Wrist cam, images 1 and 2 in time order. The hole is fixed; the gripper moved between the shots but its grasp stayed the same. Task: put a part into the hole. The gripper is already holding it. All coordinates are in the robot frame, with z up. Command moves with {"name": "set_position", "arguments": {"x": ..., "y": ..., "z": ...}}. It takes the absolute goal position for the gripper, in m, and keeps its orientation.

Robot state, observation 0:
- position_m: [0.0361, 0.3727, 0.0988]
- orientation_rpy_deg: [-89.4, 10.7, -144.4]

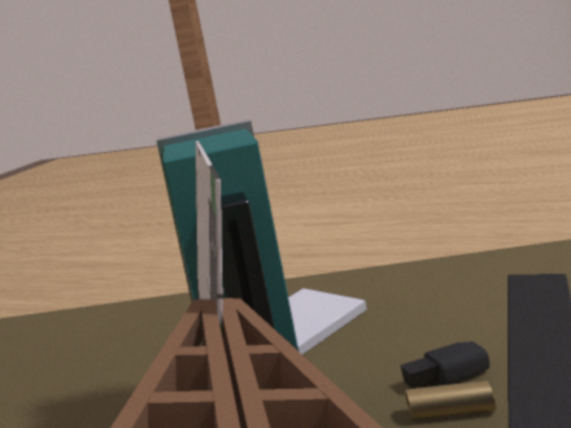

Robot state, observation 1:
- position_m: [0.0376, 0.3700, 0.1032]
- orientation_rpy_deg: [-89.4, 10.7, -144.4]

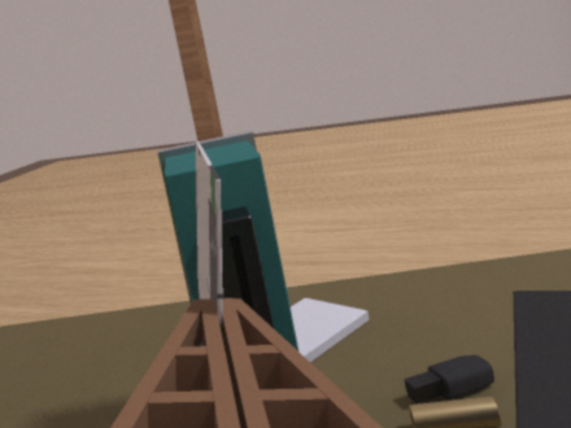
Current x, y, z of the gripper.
[0.0376, 0.3700, 0.1032]
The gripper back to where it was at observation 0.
{"name": "set_position", "arguments": {"x": 0.0361, "y": 0.3727, "z": 0.0988}}
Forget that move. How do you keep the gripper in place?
{"name": "set_position", "arguments": {"x": 0.0376, "y": 0.3700, "z": 0.1032}}
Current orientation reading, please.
[-89.4, 10.7, -144.4]
